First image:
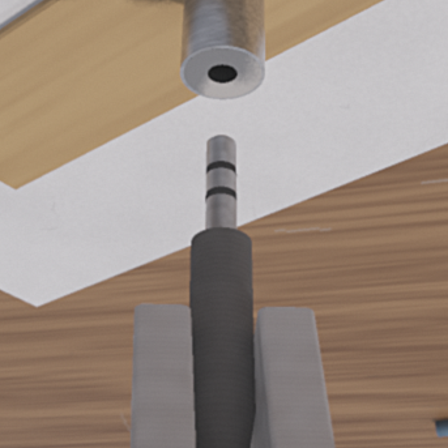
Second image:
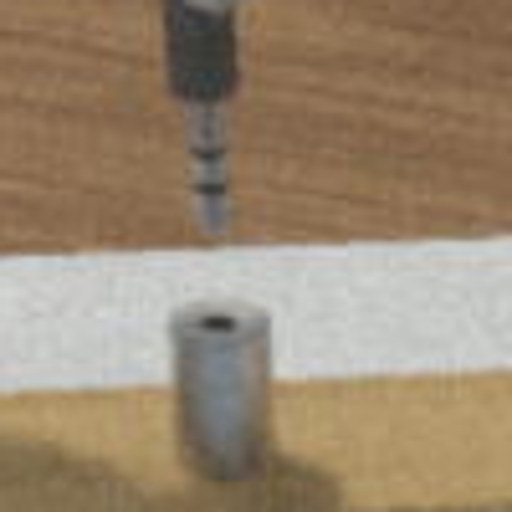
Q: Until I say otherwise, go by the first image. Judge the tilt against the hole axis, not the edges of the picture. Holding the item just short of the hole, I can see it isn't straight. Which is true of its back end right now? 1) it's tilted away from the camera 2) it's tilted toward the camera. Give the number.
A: 2
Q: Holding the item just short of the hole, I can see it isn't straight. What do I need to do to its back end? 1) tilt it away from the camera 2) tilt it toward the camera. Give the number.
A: 1
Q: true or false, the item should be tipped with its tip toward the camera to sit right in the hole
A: true
